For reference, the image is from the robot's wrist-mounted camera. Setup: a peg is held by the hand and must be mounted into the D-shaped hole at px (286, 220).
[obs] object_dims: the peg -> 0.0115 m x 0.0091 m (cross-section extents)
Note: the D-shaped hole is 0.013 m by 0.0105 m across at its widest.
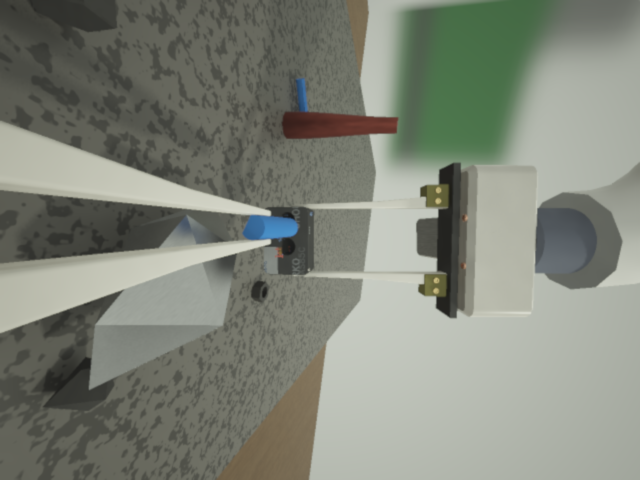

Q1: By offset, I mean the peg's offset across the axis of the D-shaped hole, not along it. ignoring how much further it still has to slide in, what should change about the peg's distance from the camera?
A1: make it farther
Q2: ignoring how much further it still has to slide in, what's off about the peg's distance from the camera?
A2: it's too close
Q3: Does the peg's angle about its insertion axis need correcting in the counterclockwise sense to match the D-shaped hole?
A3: Yes.
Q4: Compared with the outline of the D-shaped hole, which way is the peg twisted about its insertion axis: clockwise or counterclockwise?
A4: It's twisted clockwise.
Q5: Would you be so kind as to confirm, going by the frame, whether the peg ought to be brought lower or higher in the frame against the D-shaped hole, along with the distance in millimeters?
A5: Higher, 4 mm
